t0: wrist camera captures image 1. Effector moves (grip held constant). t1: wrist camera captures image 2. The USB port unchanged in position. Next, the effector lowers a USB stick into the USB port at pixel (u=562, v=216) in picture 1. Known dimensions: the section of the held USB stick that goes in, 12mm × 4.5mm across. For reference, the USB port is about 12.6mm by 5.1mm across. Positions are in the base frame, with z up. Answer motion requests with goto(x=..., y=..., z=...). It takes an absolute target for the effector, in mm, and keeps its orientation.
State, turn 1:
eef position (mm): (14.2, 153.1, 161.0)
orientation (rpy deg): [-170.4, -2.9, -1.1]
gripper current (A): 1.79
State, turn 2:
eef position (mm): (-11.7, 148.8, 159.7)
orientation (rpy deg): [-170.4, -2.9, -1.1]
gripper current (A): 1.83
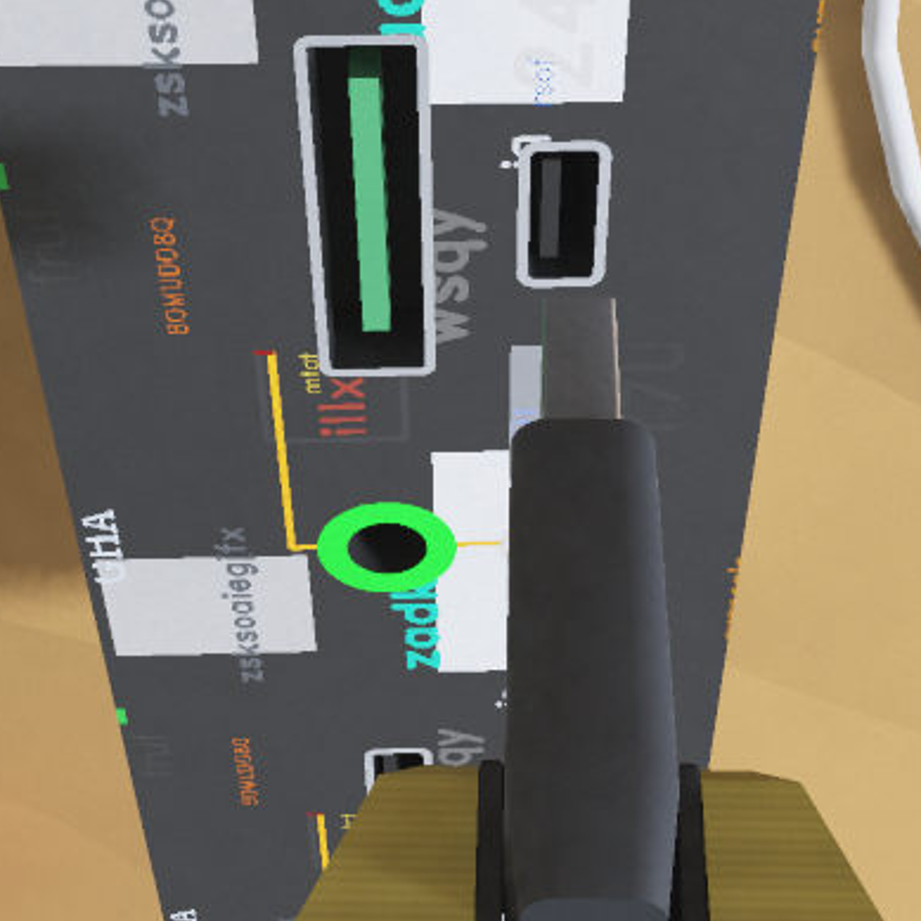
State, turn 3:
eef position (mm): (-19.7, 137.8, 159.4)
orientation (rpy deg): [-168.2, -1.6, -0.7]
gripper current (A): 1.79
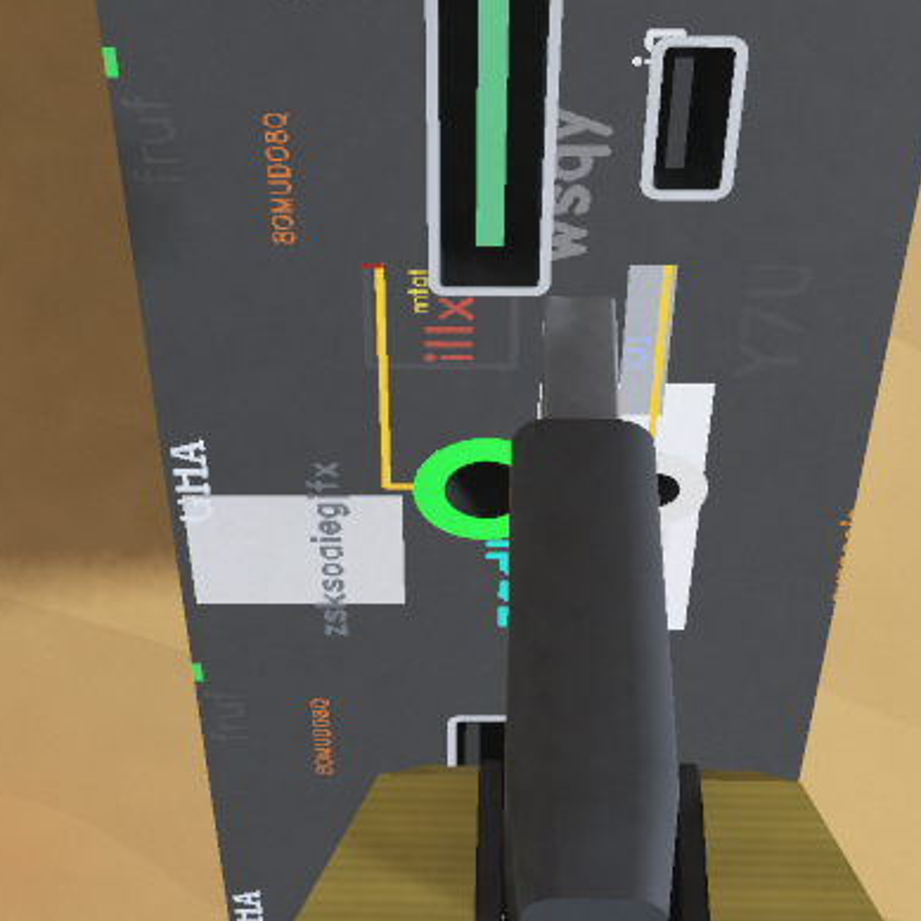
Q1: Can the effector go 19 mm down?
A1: goto(x=-19.7, y=137.8, z=140.4)

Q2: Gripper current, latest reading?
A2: 1.79 A

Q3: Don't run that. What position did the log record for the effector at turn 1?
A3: (14.2, 153.1, 161.0)
